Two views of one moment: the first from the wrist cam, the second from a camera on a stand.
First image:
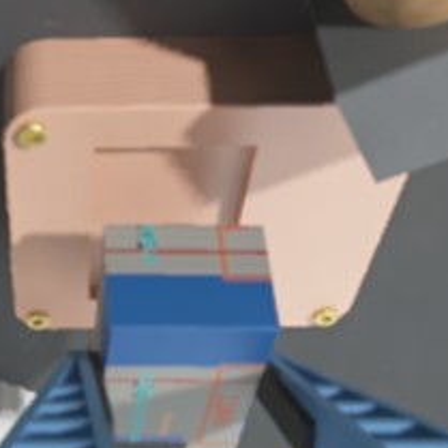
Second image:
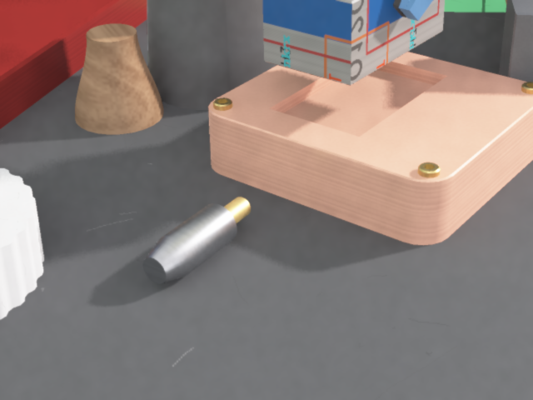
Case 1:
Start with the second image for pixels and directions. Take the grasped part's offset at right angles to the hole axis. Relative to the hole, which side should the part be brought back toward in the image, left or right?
Right
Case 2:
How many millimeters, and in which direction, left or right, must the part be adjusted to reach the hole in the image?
1.9 mm, right
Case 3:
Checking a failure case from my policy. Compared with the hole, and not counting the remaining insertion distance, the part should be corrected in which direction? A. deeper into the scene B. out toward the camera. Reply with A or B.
A
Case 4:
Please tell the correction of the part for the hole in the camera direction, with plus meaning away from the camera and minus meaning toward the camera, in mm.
+2.6 mm
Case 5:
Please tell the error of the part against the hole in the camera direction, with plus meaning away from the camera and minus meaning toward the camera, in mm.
-2.6 mm
